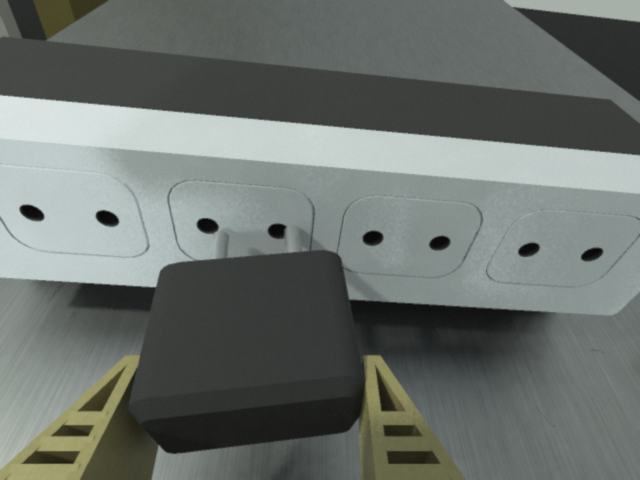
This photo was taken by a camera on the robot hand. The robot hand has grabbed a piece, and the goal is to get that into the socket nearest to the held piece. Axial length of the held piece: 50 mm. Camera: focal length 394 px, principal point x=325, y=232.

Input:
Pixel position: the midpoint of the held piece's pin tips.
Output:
x=256, y=232

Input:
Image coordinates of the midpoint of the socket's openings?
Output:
x=243, y=228

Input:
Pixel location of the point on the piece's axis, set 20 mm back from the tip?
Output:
x=256, y=293

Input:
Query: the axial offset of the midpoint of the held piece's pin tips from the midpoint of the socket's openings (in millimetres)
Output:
1.4

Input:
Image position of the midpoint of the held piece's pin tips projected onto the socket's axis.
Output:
x=242, y=232

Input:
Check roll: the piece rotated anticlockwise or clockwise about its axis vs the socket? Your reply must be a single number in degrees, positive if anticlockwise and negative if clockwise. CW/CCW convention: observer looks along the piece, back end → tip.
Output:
6

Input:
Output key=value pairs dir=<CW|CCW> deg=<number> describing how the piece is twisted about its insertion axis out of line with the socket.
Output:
dir=CCW deg=6

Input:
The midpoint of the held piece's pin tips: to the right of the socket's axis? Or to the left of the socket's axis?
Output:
Right

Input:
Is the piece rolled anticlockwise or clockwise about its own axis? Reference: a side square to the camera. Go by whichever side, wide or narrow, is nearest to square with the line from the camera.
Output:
Anticlockwise

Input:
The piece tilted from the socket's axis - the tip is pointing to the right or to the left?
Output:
Left

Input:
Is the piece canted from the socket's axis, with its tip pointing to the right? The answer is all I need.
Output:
No
